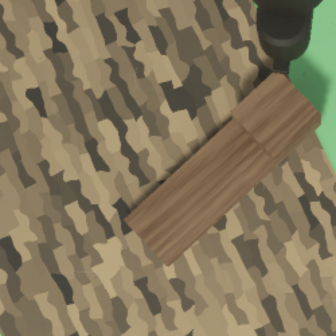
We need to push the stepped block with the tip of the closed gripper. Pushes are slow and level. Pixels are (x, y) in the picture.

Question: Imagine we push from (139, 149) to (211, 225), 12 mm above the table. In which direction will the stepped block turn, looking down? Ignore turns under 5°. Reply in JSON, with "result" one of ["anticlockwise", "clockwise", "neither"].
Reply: {"result": "anticlockwise"}
